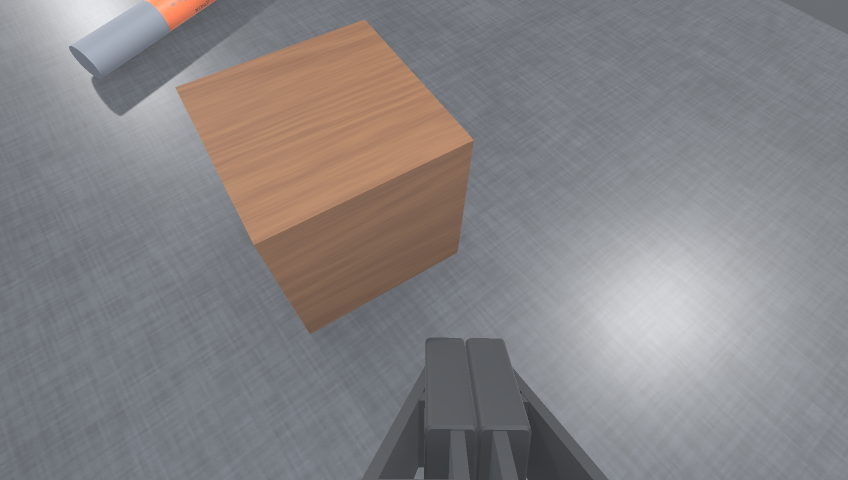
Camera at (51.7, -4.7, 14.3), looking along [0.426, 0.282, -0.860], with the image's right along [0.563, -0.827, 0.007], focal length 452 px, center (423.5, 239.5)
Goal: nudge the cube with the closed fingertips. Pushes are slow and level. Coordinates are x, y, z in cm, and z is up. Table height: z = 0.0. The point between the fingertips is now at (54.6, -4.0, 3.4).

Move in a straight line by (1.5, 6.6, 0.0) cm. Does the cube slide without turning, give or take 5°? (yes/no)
no

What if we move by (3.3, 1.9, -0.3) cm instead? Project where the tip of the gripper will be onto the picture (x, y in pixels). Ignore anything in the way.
(465, 241)
